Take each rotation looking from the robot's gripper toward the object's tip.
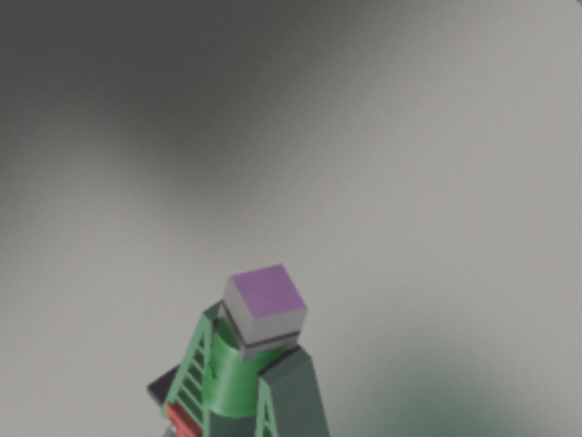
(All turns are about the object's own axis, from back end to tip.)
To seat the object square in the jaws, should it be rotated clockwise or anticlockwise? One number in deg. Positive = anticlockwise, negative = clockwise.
-14
